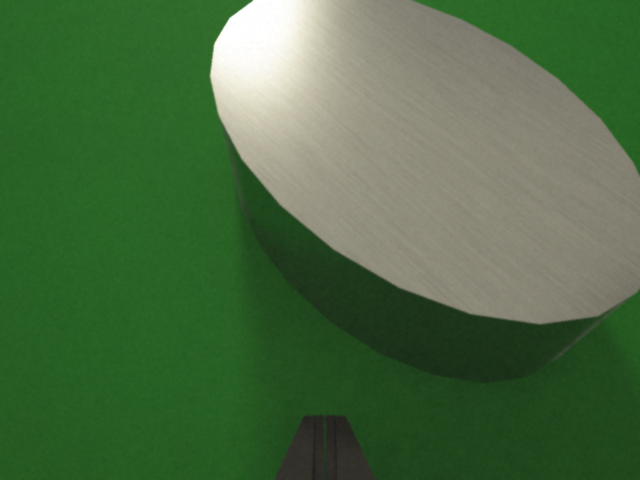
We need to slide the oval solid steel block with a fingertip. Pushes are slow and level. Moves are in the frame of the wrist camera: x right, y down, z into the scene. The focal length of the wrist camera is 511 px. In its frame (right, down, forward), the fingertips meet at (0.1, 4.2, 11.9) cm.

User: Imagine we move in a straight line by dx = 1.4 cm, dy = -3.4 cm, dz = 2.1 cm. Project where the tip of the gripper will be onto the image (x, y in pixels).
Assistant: (375, 268)

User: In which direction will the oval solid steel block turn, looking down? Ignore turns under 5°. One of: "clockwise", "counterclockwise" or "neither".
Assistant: neither

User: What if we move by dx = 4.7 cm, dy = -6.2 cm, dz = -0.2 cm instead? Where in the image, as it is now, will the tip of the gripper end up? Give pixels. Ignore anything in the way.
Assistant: (529, 154)
